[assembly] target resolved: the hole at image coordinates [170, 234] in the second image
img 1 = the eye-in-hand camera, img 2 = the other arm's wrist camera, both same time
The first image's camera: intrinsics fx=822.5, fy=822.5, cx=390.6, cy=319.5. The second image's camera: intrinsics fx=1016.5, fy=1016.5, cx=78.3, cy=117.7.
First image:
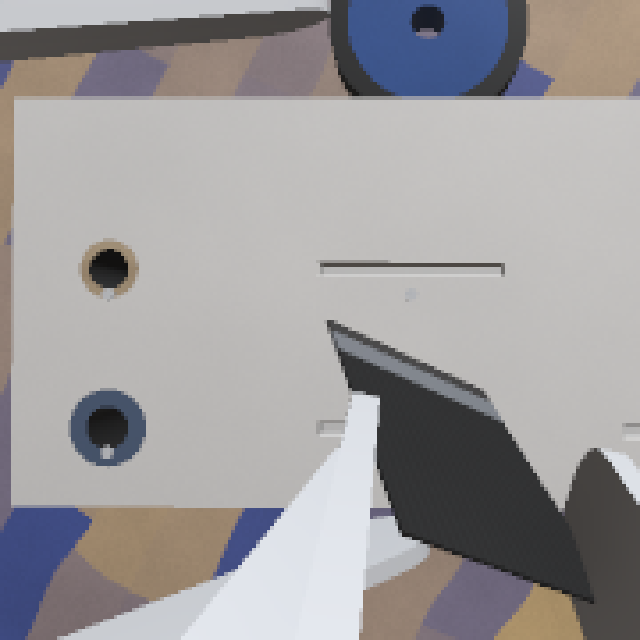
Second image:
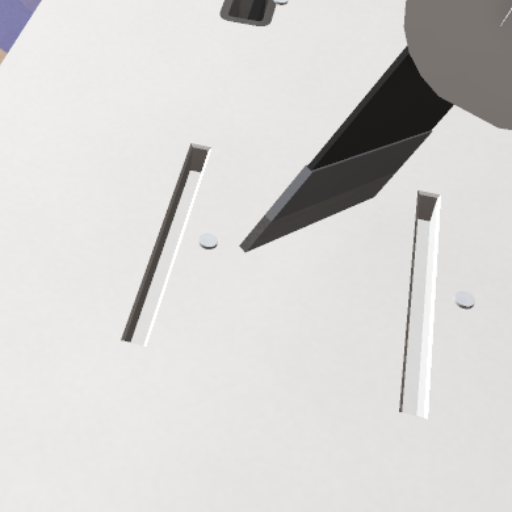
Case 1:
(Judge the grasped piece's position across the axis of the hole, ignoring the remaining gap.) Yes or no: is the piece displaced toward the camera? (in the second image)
Yes
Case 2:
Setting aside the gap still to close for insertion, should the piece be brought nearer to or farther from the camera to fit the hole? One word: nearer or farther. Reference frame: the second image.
farther
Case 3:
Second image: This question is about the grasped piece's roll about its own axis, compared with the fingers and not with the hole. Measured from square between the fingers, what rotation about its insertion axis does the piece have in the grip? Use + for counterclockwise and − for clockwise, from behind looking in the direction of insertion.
-18°
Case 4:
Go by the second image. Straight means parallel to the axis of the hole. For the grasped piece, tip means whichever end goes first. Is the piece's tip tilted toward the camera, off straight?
Yes.
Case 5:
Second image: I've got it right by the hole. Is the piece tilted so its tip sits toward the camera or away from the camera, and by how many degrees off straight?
Tip toward the camera, 13°
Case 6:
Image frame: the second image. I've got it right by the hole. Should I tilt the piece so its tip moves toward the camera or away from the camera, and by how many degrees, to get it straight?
Tip away from the camera, 13°
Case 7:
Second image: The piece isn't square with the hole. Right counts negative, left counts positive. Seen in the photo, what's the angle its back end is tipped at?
-26°
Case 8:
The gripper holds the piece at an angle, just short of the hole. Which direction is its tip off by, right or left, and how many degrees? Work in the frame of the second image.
Left, 26 degrees
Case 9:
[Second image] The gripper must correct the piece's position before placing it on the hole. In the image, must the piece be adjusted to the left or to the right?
To the left
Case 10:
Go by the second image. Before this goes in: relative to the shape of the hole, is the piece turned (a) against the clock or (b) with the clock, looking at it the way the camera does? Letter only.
b
